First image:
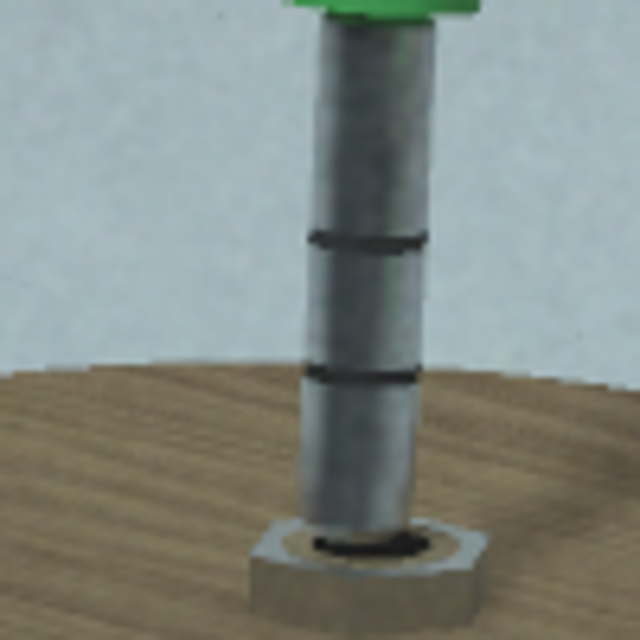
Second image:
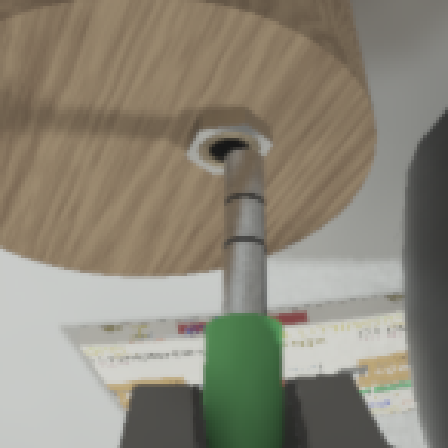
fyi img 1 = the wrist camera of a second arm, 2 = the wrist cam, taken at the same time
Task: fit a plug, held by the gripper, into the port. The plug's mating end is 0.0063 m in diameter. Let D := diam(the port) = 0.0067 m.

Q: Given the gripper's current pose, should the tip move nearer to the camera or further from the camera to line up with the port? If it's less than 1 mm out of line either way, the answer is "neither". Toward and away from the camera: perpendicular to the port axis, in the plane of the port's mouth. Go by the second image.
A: neither
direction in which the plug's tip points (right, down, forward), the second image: [0.04, -0.71, 0.71]
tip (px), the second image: (244, 156)

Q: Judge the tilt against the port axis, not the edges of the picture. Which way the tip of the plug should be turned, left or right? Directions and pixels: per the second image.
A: It should be turned to the left.

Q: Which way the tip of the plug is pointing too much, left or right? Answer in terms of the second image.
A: It points too much to the right.
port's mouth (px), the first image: (371, 544)
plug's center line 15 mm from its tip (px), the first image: (366, 271)

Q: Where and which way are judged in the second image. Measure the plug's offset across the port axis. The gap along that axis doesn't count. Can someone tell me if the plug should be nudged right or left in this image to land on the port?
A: It should be nudged left.

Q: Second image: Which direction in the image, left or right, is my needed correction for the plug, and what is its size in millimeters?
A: Left, 2 mm
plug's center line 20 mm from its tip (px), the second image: (244, 267)
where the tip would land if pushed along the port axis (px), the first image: (353, 554)
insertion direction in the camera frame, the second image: [-0.02, -0.71, 0.71]
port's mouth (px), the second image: (229, 150)
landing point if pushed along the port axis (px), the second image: (244, 150)
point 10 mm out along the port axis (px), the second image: (232, 203)
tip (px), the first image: (354, 534)
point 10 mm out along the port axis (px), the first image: (375, 374)

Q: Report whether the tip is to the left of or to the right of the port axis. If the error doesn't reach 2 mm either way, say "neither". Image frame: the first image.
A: neither

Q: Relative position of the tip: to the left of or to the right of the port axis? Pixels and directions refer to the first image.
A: left
